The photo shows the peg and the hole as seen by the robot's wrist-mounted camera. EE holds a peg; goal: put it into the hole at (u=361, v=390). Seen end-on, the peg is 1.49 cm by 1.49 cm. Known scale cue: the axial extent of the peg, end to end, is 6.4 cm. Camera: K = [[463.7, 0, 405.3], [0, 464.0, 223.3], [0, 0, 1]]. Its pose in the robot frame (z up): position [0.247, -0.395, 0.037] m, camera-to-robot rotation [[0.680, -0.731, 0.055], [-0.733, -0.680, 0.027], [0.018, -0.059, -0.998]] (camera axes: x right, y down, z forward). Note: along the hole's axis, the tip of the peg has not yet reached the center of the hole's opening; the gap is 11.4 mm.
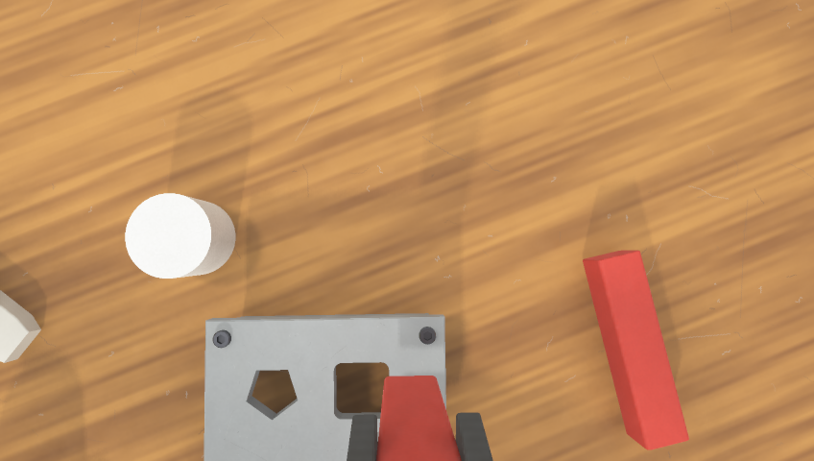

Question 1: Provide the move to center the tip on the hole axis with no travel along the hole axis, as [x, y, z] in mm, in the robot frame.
[-10.0, 10.8, 0.0]
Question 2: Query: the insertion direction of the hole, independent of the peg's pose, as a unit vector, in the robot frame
[0.00, 0.00, -1.00]
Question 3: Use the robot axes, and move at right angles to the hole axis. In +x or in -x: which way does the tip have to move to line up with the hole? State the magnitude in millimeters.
-x, 10.0 mm
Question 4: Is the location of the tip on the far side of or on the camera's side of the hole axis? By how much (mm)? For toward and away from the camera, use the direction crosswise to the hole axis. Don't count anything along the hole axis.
camera's side, 1.3 mm
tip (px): (410, 402)
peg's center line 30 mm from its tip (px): (414, 447)
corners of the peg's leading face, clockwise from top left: (384, 376), (436, 375), (437, 429), (384, 430)
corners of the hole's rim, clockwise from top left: (333, 363), (388, 362), (389, 418), (333, 419)
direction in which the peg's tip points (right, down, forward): [-0.02, 0.06, 1.00]
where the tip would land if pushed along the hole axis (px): (409, 390)
